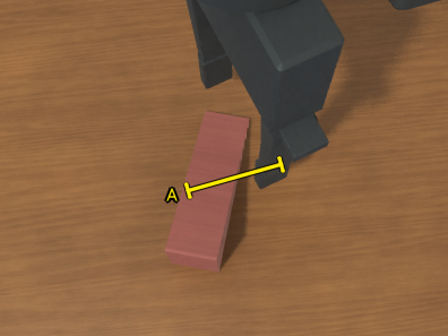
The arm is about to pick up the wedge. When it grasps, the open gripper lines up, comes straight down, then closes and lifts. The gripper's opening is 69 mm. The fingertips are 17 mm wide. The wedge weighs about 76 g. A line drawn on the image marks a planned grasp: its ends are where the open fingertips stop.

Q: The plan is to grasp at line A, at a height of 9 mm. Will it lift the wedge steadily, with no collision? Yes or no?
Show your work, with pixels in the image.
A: Open fingertips: (188, 190) and (281, 164)
Way in: a finger hits the wedge at (180, 197).
Answer: No
